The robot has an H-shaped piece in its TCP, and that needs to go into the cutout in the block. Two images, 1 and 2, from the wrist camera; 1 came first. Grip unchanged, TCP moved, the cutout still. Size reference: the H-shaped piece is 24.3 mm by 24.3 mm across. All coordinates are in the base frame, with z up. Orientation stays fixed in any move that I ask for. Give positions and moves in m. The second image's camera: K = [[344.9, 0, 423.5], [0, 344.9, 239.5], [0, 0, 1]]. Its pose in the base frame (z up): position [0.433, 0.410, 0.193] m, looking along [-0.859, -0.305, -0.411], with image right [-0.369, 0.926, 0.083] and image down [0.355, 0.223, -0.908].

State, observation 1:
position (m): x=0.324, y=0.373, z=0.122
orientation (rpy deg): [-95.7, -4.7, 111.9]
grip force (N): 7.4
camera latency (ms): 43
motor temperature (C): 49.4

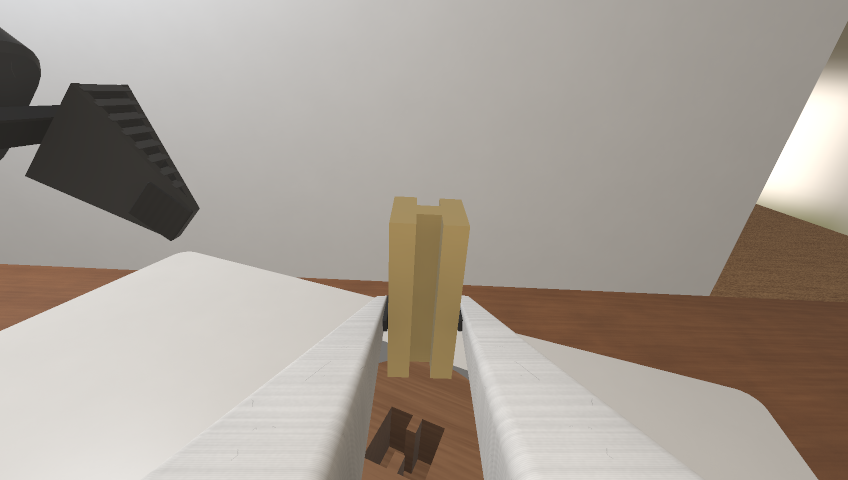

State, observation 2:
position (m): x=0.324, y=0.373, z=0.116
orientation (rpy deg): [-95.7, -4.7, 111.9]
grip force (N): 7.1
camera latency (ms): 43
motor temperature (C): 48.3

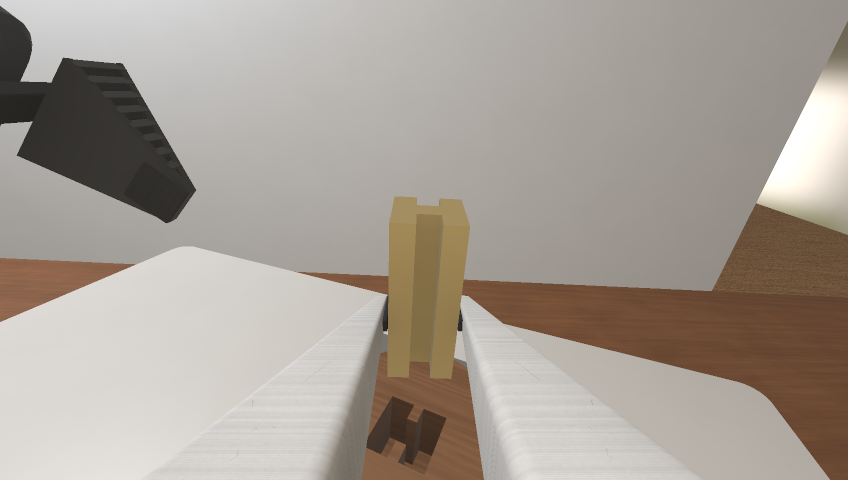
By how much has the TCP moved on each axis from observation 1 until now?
x=0.000, y=0.000, z=-0.006
